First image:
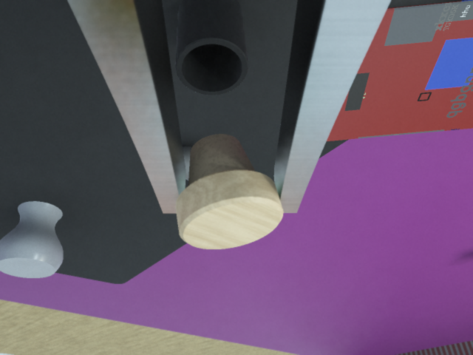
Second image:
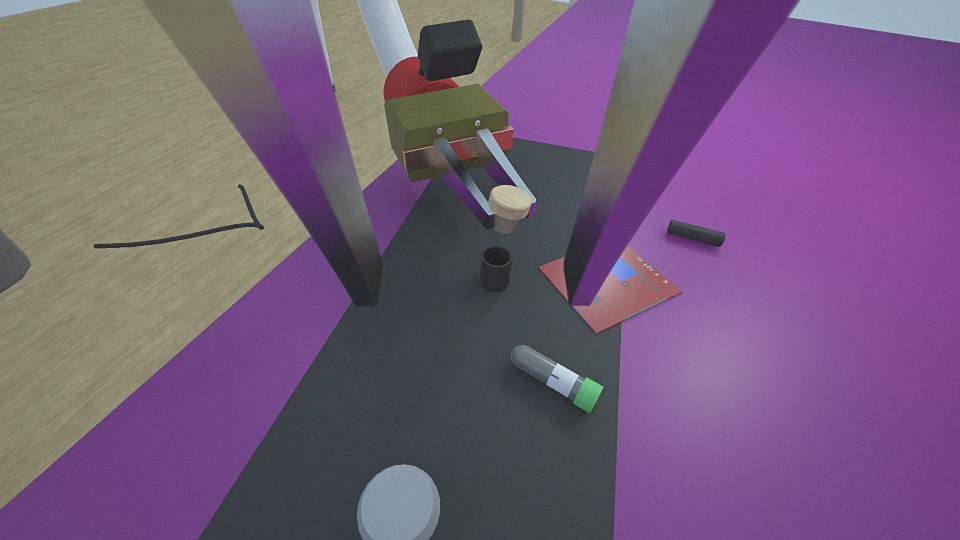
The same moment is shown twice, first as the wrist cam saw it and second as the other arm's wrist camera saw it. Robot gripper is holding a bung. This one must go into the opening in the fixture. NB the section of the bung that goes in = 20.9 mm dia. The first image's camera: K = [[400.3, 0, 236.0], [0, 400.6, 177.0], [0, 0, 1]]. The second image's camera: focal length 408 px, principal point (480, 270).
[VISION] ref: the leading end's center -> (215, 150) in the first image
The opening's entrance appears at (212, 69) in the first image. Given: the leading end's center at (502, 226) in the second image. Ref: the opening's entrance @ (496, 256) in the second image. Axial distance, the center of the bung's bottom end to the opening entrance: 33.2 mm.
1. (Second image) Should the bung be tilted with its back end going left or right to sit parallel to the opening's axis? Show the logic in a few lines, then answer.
Leading end at (502, 226)
20 mm back along its center line: (509, 204)
If it were straight, that would be at (505, 204)
The difference has a component of 3.9 px right
At about 1.43 px/mm, that's 3.9 / 1.43 = 2.7 mm
Its back end leans asin(2.7 / 20) = 8° that way, so its leading end points left
=> left
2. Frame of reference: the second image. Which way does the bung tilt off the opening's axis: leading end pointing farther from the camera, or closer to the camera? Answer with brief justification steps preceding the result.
If it were straight, the bung would be seen about 50° from end-on
It's seen about 54° from end-on
Its back end leans 54 - 50 = 4° farther from the camera, so its leading end points closer to the camera
=> closer
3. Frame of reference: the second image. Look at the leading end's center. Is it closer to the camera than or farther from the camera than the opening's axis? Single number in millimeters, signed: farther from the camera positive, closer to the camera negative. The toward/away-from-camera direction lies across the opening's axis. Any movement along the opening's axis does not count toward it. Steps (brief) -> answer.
The second image: leading end at (502, 226), opening at (496, 256)
The first image: leading end at (215, 150), opening at (212, 69)
Let g be the gap along the axis, d the offset away from the second image's camera, and s the offset to the right in the second image
s ≈ 2.0 mm
In the second image it looks 21.9 mm out along the axis: 0.72 g + 0.69 d = 21.9
In the first image it looks 24.4 mm out along the axis: 0.65 g - 0.66 d + 0.37 s = 24.4
Solving: g = 33.3 mm, d = -3.0 mm
=> -3.0
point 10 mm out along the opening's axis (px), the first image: (212, 89)
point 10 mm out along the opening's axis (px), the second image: (497, 246)
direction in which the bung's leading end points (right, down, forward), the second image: [-0.19, 0.71, 0.68]
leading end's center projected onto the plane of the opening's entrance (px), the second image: (499, 258)
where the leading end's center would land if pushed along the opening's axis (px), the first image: (213, 77)
